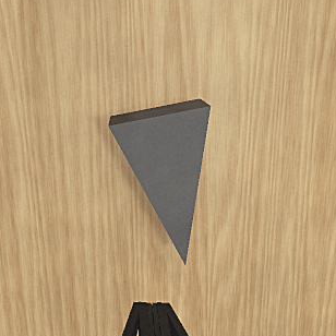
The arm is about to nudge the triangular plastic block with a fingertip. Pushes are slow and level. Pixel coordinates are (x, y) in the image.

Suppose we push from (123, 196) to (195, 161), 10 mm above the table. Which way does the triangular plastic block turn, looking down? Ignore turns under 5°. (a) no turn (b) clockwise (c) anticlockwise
c
